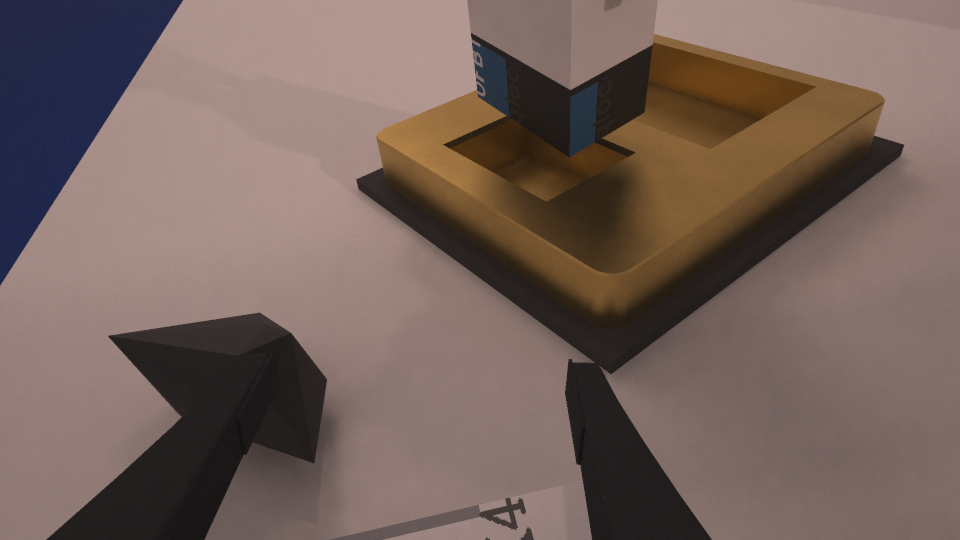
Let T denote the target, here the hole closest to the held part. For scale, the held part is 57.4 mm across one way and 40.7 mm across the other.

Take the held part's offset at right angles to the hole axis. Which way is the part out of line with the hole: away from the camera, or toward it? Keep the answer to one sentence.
It is out of line away from the camera.
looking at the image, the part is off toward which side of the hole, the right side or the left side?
the right side
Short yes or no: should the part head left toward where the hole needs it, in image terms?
Yes
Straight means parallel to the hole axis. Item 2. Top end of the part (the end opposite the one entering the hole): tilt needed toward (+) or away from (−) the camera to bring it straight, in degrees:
-10°
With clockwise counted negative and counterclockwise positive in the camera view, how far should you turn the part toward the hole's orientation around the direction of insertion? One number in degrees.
+2°
